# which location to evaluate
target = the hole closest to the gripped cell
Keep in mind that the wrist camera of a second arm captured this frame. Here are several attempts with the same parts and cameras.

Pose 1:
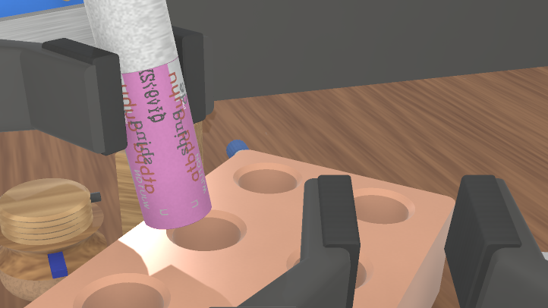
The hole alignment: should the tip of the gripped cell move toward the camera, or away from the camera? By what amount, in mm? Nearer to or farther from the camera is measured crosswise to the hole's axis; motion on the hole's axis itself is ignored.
11 mm away
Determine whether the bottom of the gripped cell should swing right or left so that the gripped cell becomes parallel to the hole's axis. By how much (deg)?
10° left
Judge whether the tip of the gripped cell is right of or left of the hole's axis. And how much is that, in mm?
9 mm left

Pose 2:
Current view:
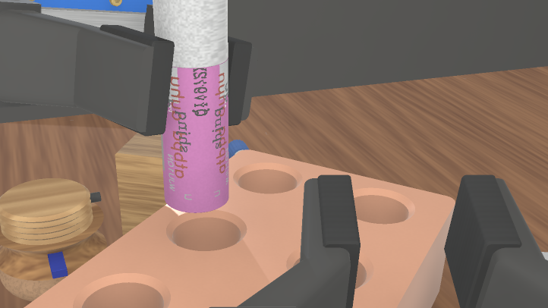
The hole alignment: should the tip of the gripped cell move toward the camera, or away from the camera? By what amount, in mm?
3 mm toward
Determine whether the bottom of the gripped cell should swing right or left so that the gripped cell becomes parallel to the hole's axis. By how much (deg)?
0°
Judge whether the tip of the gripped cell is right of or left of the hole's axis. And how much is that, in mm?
3 mm left

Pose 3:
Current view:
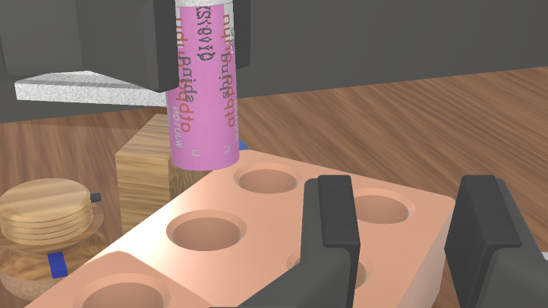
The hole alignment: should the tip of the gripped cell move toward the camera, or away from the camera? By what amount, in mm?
3 mm away
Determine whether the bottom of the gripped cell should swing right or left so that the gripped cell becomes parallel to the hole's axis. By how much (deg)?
2° left
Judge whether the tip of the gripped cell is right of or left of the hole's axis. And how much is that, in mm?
0 mm

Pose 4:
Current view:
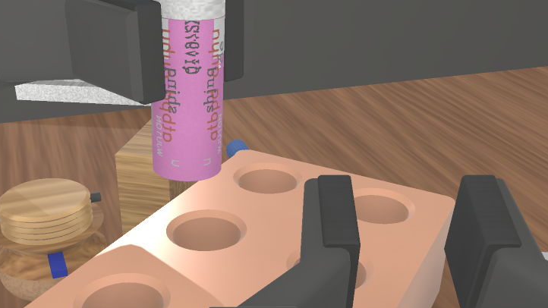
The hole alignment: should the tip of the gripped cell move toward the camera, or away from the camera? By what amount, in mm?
3 mm away
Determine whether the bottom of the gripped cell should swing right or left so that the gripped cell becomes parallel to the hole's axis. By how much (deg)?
2° right
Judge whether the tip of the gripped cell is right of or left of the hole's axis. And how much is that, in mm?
5 mm left

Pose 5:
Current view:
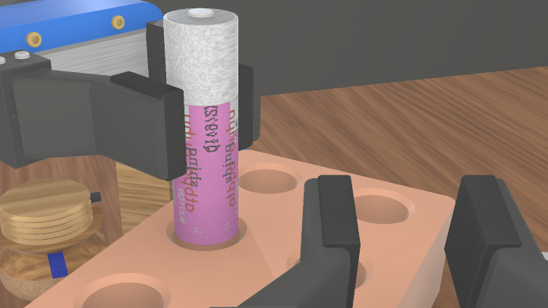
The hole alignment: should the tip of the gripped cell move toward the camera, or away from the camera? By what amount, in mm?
0 mm
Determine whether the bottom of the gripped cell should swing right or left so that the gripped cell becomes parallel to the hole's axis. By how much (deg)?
0°
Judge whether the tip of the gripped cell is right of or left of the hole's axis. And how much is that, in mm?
0 mm

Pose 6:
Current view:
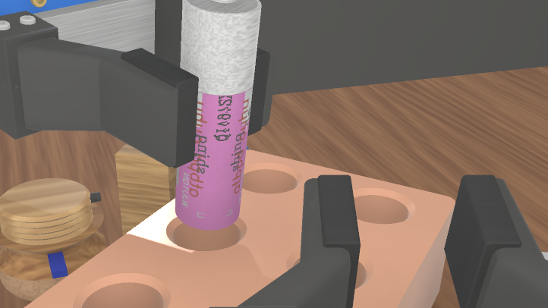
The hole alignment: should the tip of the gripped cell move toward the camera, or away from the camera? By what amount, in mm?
0 mm
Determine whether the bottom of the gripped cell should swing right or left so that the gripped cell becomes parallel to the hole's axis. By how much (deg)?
4° right
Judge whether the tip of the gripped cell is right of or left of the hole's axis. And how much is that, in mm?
0 mm

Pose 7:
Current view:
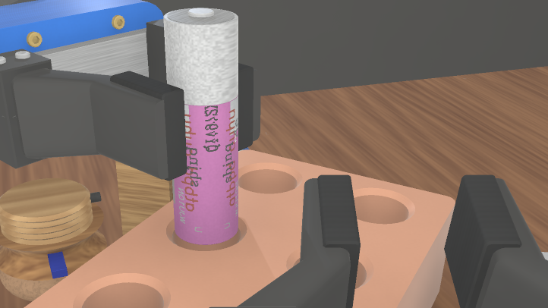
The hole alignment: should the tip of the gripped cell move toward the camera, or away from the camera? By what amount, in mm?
0 mm
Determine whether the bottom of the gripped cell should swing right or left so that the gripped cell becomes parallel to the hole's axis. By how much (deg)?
0°
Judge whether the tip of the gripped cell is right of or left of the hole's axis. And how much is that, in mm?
0 mm
